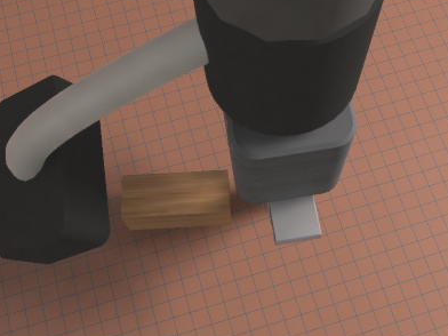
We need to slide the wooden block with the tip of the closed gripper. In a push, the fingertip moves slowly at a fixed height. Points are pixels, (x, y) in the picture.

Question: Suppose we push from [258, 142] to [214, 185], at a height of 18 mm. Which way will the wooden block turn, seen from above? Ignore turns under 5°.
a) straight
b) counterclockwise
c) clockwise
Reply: c
